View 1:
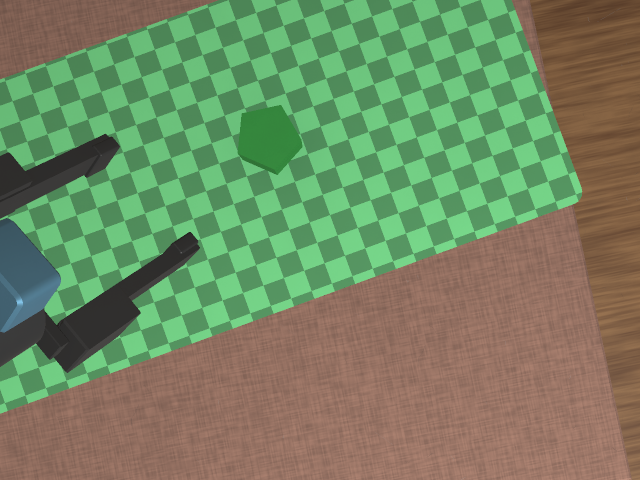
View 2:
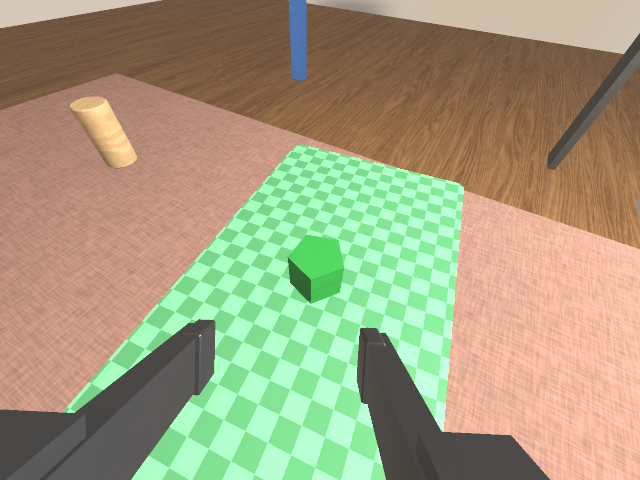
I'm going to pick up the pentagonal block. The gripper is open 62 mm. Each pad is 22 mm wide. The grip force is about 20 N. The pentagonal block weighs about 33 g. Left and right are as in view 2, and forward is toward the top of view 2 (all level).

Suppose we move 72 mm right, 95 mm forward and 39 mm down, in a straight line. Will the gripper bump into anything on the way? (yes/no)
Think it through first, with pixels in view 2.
Path of the gripper's tip: [286, 350] to [392, 243]
Height above the table: 67 mm to 28 mm
After 84 mm, a finger hits the pentagonal block at [311, 279].
Answer: yes

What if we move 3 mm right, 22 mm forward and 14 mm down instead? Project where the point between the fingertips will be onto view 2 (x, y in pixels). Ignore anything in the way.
[297, 316]

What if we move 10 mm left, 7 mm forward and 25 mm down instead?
[271, 352]

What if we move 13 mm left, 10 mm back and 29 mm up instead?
[238, 351]

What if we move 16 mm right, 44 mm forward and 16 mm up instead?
[324, 249]

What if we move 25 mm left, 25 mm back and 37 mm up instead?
[179, 397]

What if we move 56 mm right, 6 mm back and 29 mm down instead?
[400, 384]

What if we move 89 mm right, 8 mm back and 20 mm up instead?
[523, 356]

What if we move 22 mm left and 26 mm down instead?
[246, 367]
